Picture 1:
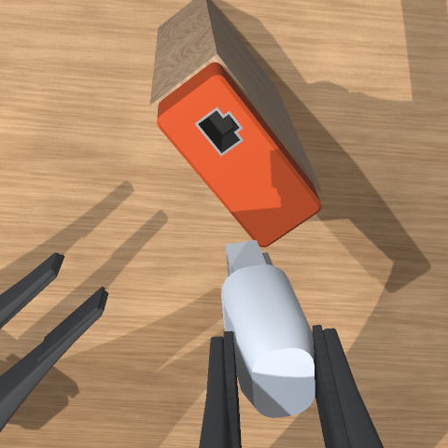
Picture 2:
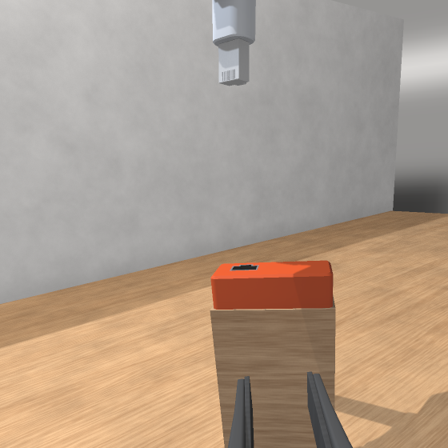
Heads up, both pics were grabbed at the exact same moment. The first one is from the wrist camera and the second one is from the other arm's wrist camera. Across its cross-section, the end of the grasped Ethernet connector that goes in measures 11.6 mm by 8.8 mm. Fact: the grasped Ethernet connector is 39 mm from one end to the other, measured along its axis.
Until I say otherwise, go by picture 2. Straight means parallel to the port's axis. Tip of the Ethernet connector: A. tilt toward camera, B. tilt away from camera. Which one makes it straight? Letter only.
B
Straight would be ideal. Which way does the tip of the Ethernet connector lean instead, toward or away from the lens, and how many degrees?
Toward the lens, 3°
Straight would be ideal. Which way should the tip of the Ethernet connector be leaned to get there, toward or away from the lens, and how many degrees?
Away from the lens, 3°
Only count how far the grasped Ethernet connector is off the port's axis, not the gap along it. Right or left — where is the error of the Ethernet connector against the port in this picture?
Right
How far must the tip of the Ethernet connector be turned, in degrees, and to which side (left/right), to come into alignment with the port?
4 degrees, right
